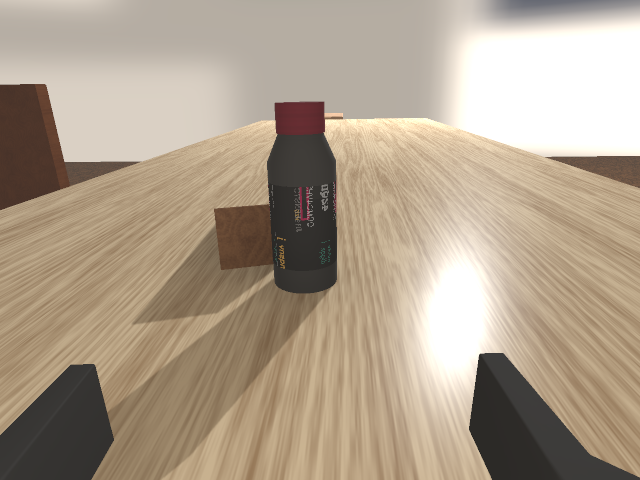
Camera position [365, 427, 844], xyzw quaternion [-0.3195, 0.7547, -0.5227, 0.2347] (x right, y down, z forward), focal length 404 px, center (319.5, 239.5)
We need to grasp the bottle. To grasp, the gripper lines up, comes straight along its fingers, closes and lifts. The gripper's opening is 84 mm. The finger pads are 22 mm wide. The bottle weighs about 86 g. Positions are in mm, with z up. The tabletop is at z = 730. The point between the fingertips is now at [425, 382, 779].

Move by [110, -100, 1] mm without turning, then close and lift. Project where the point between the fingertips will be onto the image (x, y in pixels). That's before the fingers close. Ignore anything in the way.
[302, 212]

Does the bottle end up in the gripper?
No
